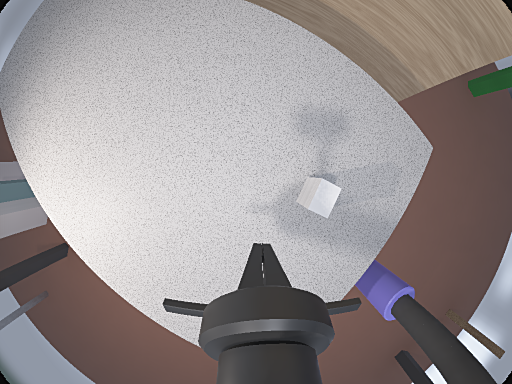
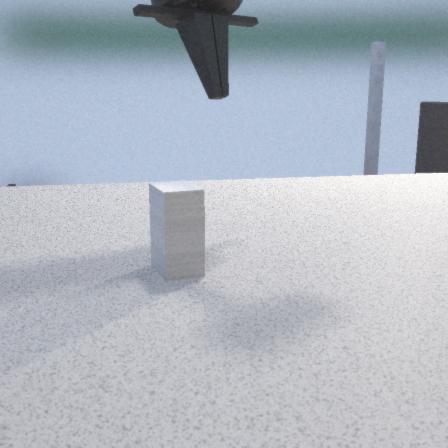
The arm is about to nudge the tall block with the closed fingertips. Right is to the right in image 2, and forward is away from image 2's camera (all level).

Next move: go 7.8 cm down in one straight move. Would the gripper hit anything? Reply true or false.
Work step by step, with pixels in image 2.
Path of the gripper's tip: (219, 98) to (219, 195)
Height above the table: 11.7 cm to 3.9 cm
Nothing is in the way.
Answer: false
